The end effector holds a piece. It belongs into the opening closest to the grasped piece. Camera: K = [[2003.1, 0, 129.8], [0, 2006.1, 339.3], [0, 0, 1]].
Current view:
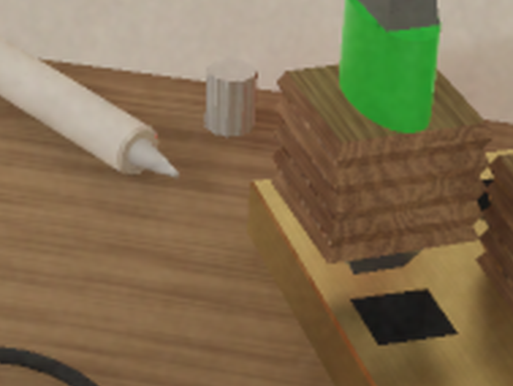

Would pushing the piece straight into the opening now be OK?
Not yet. Roll the piece 2 degrees clockwise, as seen from its top. Move the piece 10 mm right and 13 mm towards the camera. Then push it straight in.

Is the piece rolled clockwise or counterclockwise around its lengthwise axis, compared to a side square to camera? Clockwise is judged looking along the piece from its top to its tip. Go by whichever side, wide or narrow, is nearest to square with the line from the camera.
Counterclockwise
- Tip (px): [368, 256]
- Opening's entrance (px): [403, 316]
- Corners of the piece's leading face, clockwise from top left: [333, 247], [382, 239], [403, 266], [353, 274]
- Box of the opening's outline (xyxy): [349, 288, 458, 345]
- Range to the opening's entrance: 50.7 cm
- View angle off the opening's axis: 56 degrees
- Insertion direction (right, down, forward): [-0.01, 0.82, 0.57]
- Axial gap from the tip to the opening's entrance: 8 mm
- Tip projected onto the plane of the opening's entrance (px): [365, 284]
